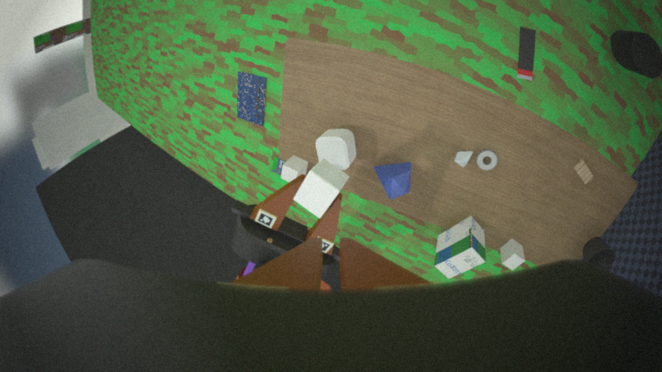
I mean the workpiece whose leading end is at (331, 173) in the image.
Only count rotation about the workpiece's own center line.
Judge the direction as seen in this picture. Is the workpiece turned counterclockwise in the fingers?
No
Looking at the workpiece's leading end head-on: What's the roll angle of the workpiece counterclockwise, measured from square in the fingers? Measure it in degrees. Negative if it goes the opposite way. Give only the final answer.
-15
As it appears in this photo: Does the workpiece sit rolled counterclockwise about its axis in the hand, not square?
No
